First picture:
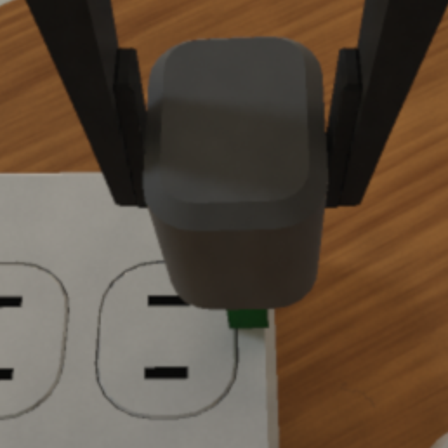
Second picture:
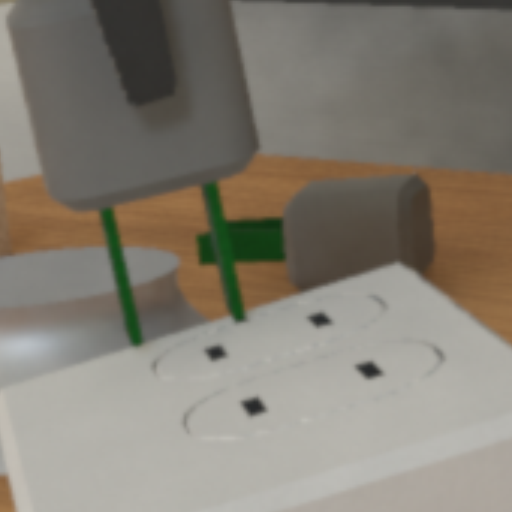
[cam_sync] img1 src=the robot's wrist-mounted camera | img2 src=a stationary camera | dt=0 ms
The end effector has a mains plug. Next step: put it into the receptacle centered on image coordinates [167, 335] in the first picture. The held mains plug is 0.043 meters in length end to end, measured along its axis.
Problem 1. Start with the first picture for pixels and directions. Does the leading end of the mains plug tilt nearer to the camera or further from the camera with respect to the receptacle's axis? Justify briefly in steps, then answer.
Leading end at (248, 289)
30 mm back along its center line: (239, 185)
If it were straight, that would be at (251, 172)
The difference has a component of 12.1 px nearer to the camera
At about 6.54 px/mm, that's 12.1 / 6.54 = 1.9 mm
Its back end leans asin(1.9 / 30) = 4° that way, so its leading end points further from the camera
Answer: Further

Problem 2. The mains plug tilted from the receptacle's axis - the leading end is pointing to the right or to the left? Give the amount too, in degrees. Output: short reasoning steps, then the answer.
Leading end at (248, 289)
30 mm back along its center line: (239, 185)
If it were straight, that would be at (251, 172)
The difference has a component of 13.3 px to the left
At about 8.0 px/mm, that's 13.3 / 8.0 = 1.7 mm
Its back end leans asin(1.7 / 30) = 3° that way, so its leading end points to the right
Answer: Right, 3°

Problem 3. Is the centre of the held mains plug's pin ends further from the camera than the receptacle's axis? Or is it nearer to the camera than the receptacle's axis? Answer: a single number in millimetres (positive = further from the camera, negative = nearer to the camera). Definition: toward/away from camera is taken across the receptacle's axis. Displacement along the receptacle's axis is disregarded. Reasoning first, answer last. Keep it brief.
The first picture: leading end at (248, 289), receptacle at (167, 335)
The second picture: leading end at (186, 328), receptacle at (268, 336)
Let g be the gap along the axis, d the offset away from the first picture's camera, and s the offset to the right in the first picture
s ≈ 13.6 mm
In the first picture it looks 4.9 mm out along the axis: 0.44 g + 0.89 d - 0.12 s = 4.9
In the second picture it looks 3.6 mm out along the axis: 0.97 g - 0.04 d + 0.24 s = 3.6
Solving: g = 0.6 mm, d = 7.0 mm
Answer: 7.0

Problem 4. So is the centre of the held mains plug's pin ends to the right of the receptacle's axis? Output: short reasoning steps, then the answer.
Leading end at (248, 289), receptacle at (167, 335)
Gap along the axis ≈ 0.7 mm
Pushed straight in, it lands at (248, 291)
Its miss has a component of 84.3 px to the right
Scale that way ≈ 6.22 px/mm
Offset = 84.3 / 6.22 = 13.6 mm
Answer: Yes
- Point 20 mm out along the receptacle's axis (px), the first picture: (154, 271)
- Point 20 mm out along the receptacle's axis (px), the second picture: (221, 173)
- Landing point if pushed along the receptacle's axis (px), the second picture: (187, 334)
